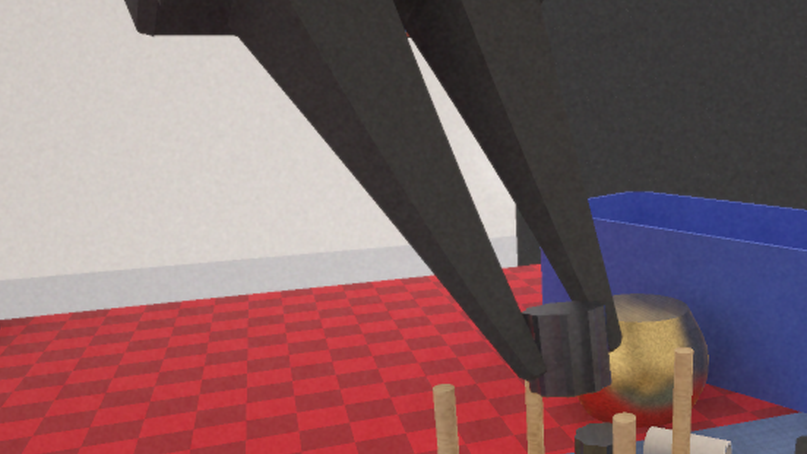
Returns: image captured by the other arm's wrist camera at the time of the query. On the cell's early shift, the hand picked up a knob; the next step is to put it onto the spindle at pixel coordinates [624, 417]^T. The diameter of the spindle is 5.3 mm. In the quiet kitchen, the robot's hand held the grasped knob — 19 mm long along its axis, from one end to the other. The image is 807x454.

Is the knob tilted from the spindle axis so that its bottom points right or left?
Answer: right
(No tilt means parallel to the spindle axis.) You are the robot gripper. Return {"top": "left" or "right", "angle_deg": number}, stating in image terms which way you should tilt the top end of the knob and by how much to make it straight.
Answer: {"top": "right", "angle_deg": 5}
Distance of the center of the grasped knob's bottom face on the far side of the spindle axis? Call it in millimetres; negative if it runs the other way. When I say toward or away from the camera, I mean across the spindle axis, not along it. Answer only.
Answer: 14
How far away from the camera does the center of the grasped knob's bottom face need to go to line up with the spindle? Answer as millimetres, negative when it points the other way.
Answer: -14
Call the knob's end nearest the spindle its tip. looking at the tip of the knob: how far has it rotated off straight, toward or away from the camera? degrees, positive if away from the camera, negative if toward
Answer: -8°
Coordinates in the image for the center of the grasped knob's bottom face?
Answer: (570, 386)
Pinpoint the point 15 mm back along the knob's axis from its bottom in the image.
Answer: (564, 326)
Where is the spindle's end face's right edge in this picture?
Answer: (636, 417)
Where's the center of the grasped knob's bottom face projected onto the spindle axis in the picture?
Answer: (624, 409)
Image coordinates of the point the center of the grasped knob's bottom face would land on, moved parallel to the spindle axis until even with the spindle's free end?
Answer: (571, 394)
